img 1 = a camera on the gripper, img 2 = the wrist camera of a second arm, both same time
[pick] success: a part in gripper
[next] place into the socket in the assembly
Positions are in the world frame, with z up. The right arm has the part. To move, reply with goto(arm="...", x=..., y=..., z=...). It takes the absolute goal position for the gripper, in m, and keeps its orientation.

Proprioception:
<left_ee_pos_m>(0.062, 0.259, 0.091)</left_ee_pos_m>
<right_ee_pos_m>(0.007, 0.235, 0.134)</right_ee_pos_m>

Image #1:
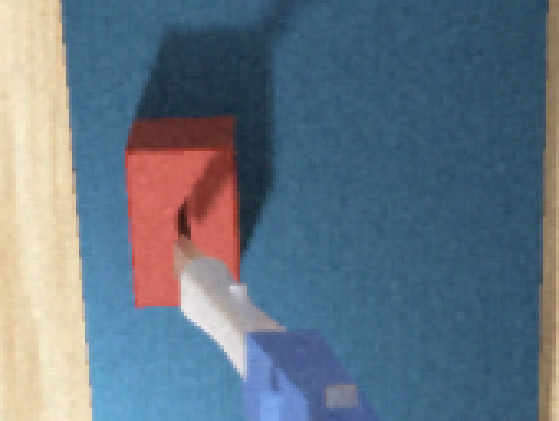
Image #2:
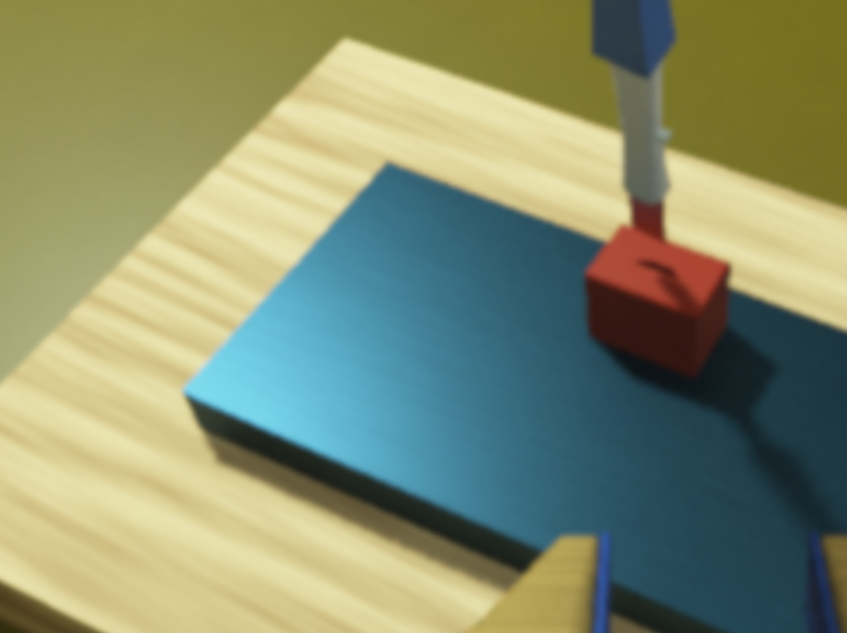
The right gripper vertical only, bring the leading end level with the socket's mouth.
goto(arm="right", x=0.007, y=0.235, z=0.127)

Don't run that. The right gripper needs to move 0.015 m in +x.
goto(arm="right", x=0.022, y=0.235, z=0.134)
